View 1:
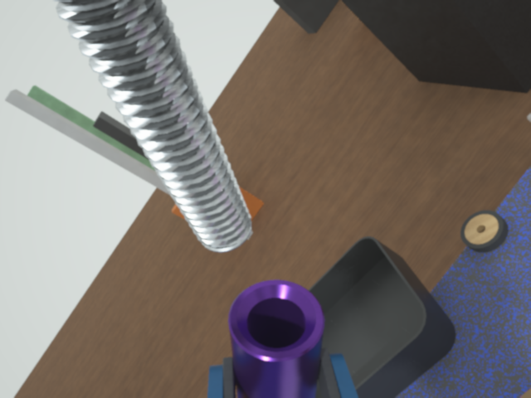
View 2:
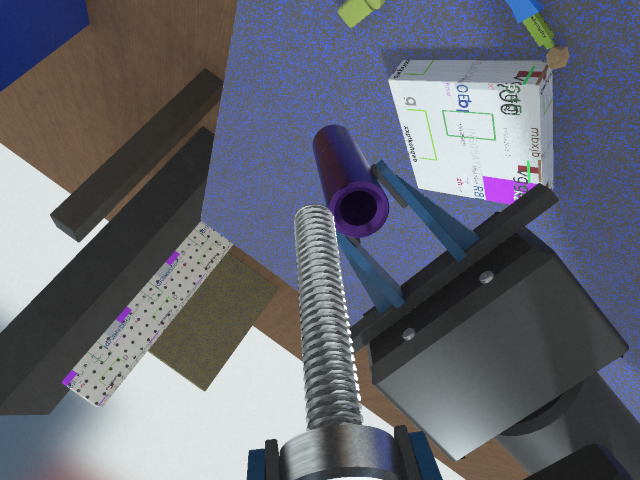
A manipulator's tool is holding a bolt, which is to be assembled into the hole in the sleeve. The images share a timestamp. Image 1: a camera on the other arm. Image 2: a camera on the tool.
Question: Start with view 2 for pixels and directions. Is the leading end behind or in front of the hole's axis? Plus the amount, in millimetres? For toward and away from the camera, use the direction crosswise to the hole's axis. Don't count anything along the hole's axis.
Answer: 7.8 mm in front
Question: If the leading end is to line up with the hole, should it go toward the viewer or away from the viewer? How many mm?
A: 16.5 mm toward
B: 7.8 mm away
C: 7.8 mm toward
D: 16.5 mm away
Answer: B
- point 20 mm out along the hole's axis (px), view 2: [369, 237]
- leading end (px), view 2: [313, 218]
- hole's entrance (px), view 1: [276, 315]
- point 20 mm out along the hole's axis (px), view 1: [276, 246]
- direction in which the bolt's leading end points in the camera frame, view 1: [0.20, 0.59, 0.78]
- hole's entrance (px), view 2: [359, 210]
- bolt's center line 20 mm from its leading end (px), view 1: [194, 167]
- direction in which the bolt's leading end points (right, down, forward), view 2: [-0.08, -0.69, 0.72]
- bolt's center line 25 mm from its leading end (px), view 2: [320, 281]
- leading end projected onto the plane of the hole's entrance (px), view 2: [310, 201]
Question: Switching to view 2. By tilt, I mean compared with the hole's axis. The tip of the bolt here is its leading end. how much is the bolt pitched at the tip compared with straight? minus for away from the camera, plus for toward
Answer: +18°
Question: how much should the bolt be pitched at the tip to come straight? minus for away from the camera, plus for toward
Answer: -18°
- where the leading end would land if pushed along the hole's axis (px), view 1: [229, 271]
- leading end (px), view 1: [225, 229]
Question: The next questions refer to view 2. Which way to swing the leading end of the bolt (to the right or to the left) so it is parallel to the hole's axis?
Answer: left
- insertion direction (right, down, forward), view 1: [0.01, 0.79, 0.62]
